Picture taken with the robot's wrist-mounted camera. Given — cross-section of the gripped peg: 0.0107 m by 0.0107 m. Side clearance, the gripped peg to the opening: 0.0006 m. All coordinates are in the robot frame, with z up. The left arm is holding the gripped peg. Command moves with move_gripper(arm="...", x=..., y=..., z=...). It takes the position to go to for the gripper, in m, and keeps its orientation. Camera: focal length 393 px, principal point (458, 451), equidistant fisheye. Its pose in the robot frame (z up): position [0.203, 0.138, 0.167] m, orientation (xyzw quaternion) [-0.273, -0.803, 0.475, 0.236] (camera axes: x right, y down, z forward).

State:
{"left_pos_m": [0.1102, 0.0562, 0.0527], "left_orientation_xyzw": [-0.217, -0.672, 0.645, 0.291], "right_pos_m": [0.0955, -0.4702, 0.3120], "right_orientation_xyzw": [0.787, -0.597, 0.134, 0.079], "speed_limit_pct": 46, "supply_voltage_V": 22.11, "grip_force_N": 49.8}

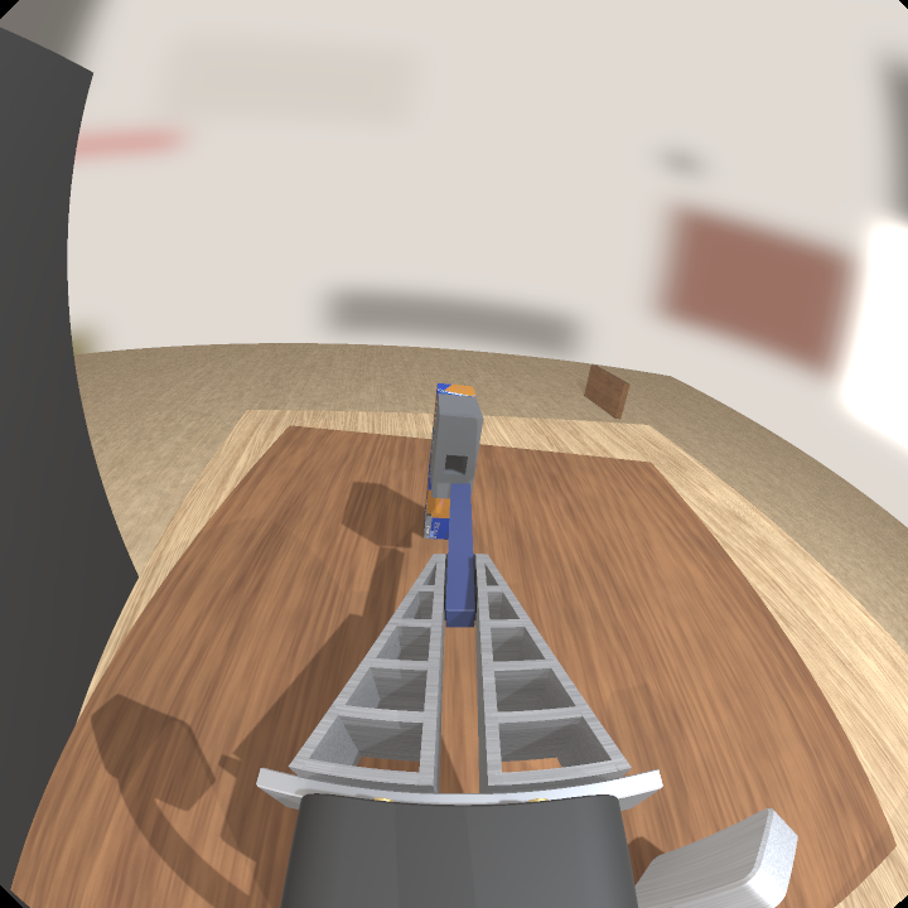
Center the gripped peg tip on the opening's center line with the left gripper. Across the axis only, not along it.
move_gripper(arm="left", x=0.1130, y=0.0540, z=0.0654)
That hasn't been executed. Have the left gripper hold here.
move_gripper(arm="left", x=0.1102, y=0.0562, z=0.0527)
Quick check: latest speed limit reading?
46%
